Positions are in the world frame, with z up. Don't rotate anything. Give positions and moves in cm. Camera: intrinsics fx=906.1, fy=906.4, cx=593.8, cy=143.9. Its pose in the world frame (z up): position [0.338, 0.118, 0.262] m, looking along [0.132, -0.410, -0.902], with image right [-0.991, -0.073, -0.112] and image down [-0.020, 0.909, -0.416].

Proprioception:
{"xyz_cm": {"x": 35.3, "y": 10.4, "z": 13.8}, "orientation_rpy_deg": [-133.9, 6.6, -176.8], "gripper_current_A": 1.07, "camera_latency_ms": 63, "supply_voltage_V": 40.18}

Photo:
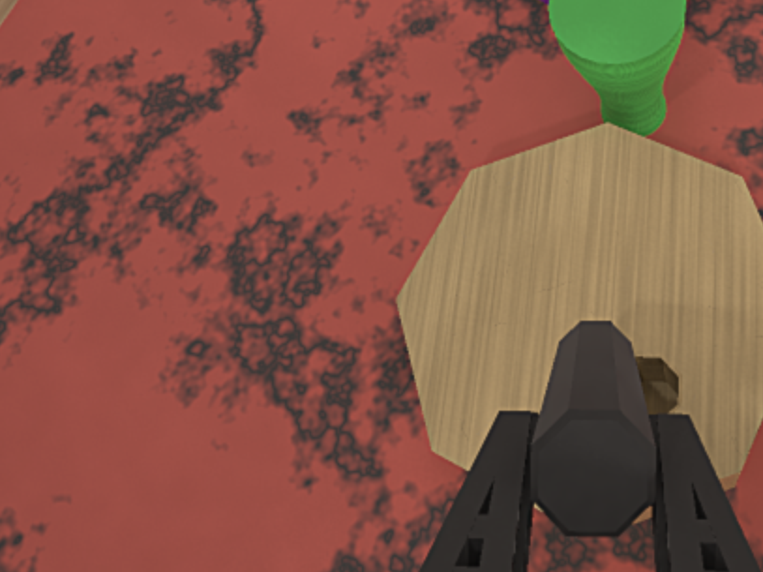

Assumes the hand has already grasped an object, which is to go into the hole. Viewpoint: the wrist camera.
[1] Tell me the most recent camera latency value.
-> 63 ms

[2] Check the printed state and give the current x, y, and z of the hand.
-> {"x": 35.3, "y": 10.4, "z": 13.8}
